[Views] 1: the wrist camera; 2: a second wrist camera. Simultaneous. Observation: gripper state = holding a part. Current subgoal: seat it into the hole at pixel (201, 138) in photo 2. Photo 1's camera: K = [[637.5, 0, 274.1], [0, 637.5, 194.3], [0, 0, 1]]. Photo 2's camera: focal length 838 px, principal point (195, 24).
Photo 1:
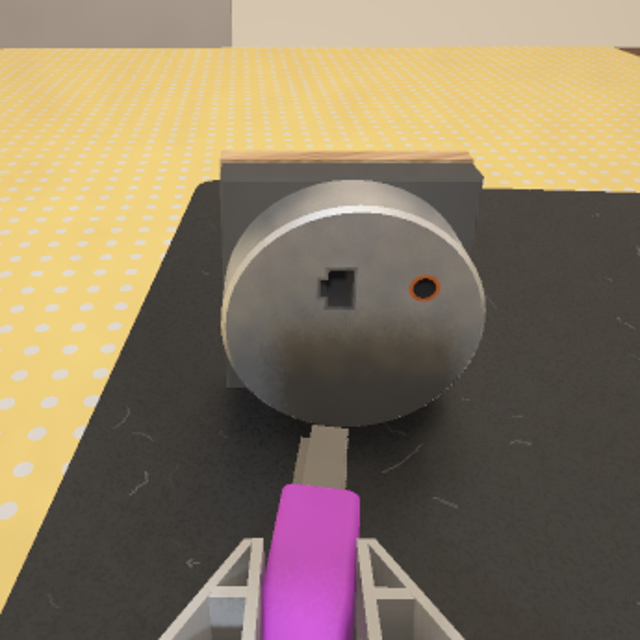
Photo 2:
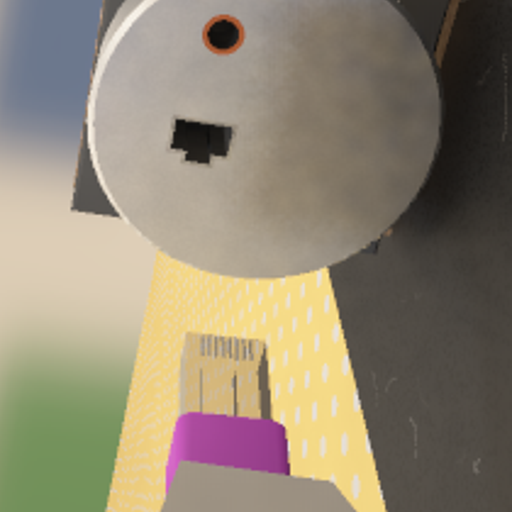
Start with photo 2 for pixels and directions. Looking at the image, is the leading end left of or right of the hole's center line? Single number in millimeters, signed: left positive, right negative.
0
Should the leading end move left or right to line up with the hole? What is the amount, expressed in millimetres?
0 mm
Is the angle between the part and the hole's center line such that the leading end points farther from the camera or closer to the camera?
closer
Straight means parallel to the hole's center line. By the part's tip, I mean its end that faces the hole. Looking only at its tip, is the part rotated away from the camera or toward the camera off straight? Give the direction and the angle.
Toward the camera, 10.6°
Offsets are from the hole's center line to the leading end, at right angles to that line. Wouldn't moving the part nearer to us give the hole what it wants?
Yes
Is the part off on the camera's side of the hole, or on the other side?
the other side
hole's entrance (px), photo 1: (340, 288)
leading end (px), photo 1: (329, 449)
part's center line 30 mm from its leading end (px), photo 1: (310, 600)
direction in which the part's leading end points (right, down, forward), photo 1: [0.18, -0.40, 0.90]
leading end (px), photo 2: (222, 350)
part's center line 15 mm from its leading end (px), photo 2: (225, 445)
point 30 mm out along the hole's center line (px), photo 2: (208, 216)
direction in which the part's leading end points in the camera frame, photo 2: [0.01, -0.49, 0.87]
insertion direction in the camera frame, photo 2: [-0.03, -0.31, 0.95]
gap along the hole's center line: 53 mm
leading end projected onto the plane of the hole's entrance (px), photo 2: (207, 173)
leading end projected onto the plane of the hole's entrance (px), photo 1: (311, 296)
